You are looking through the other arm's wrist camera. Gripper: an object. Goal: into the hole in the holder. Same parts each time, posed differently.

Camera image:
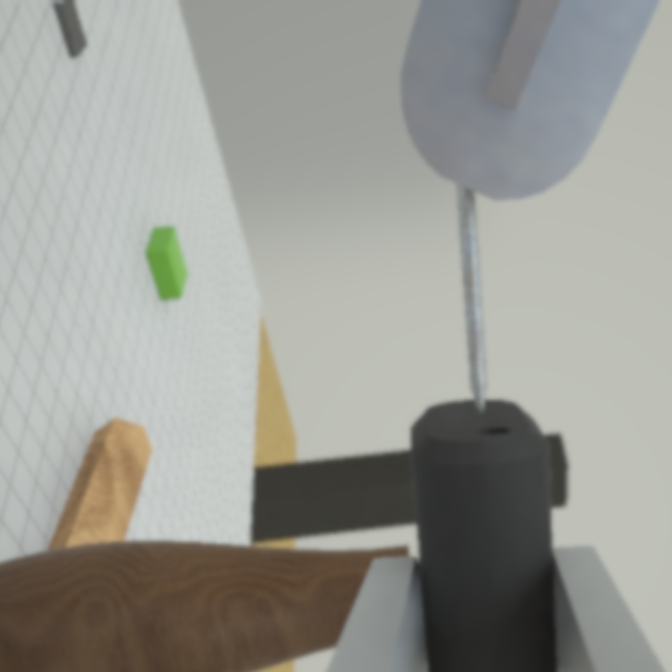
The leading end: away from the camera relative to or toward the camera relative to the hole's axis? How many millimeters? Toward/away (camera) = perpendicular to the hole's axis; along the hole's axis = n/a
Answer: 1 mm away
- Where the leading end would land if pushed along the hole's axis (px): (481, 430)

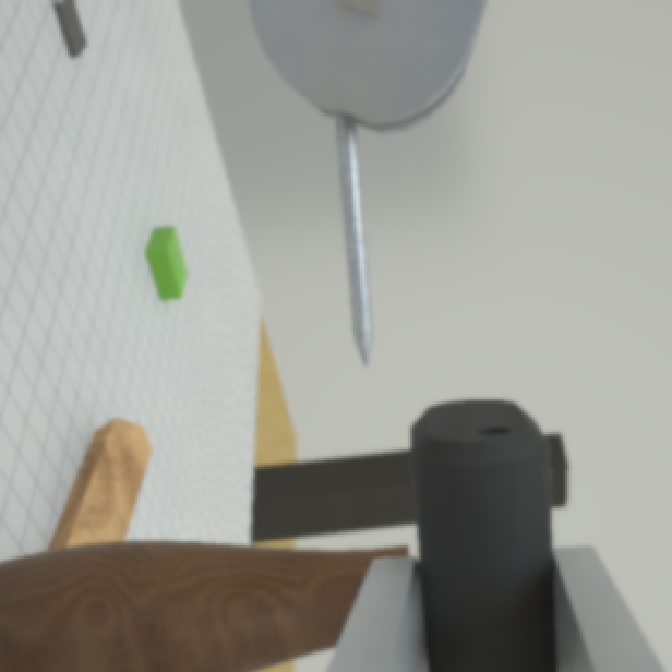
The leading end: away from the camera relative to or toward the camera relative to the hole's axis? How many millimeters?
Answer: 9 mm toward
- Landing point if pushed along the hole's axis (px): (374, 460)

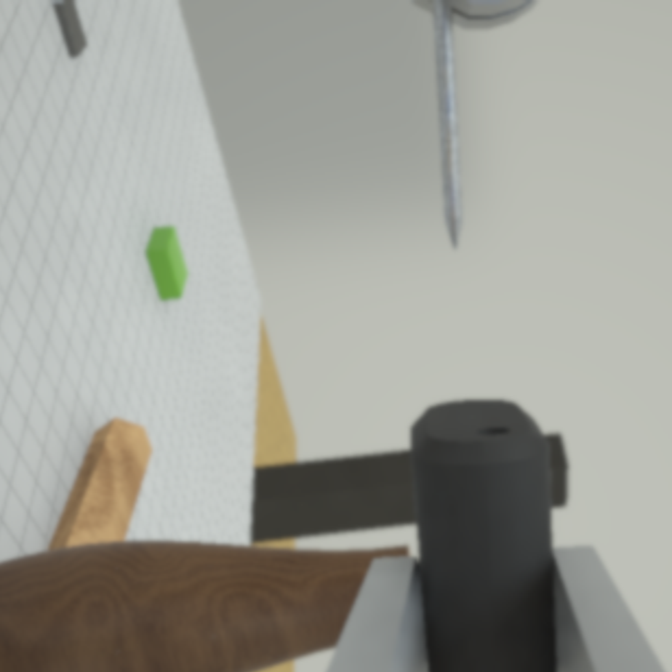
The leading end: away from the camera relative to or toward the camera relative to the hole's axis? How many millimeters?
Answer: 3 mm away
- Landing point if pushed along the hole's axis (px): (466, 425)

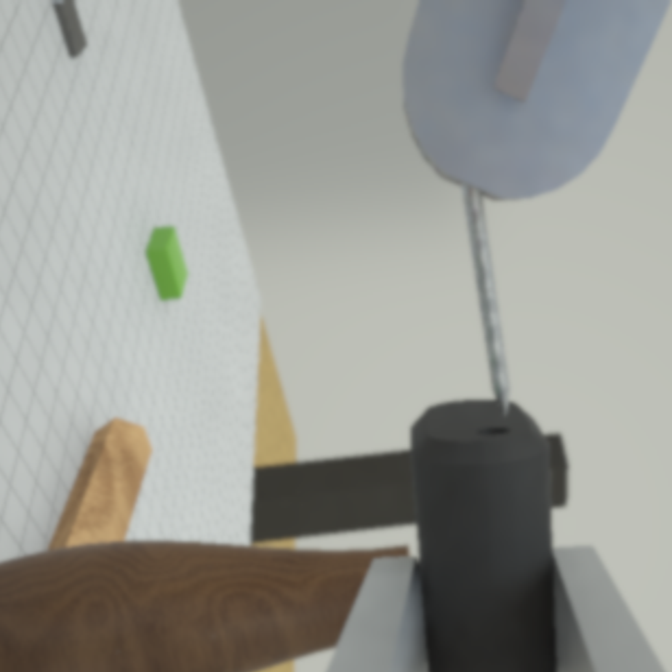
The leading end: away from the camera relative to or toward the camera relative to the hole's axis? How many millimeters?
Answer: 0 mm
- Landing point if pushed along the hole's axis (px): (505, 430)

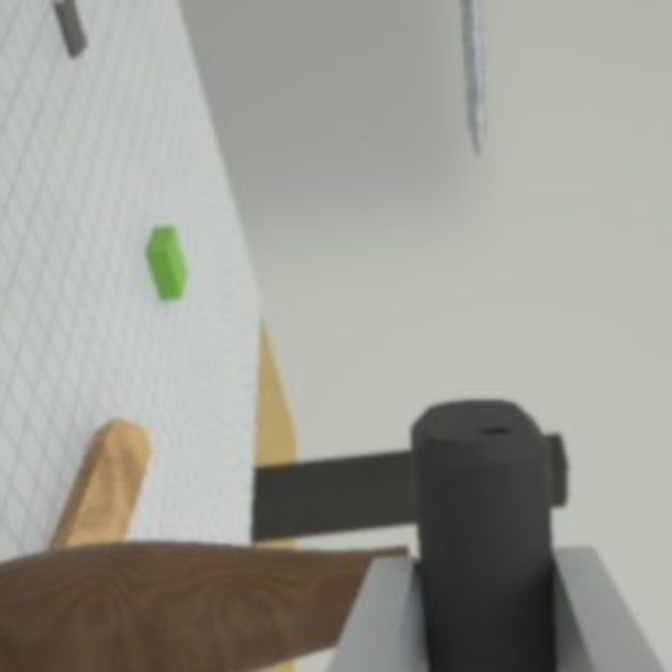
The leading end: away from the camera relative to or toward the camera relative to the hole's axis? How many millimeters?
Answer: 0 mm
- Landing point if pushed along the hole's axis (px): (493, 431)

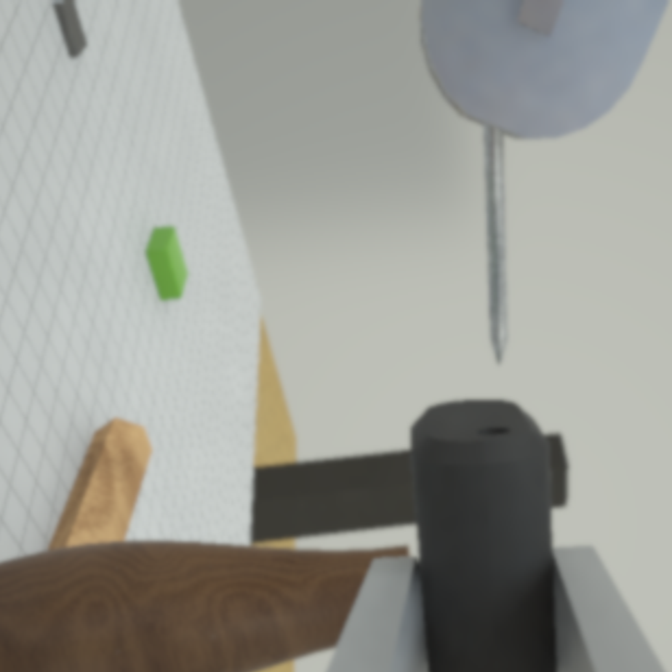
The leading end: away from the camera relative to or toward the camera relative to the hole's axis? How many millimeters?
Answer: 0 mm
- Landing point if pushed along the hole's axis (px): (502, 430)

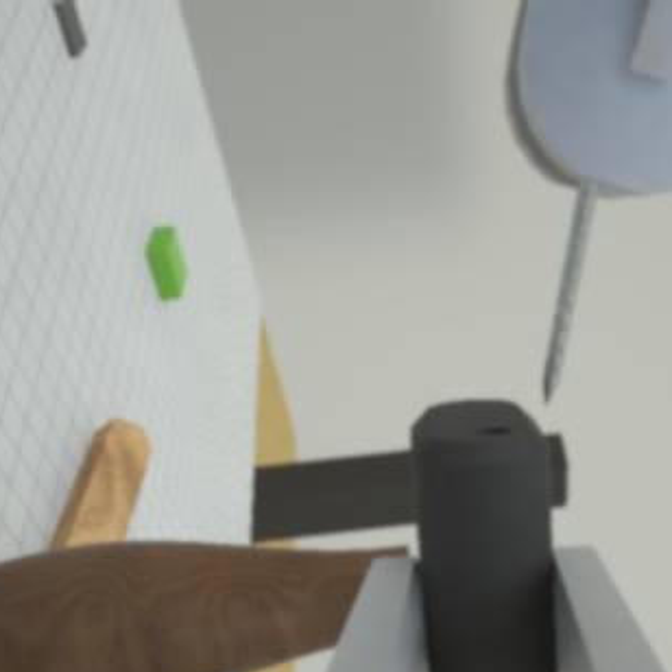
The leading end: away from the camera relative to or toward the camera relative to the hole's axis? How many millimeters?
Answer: 0 mm
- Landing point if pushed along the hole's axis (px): (547, 428)

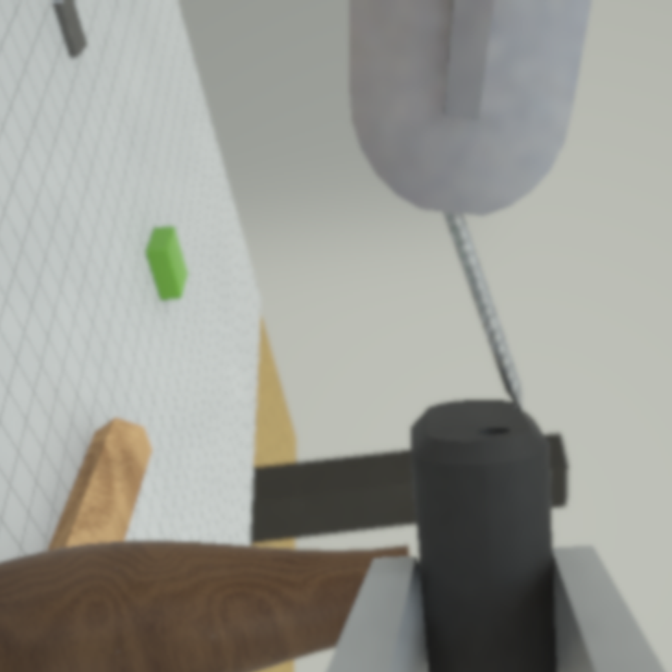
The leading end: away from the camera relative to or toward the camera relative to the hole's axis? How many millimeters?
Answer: 2 mm away
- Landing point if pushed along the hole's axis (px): (522, 425)
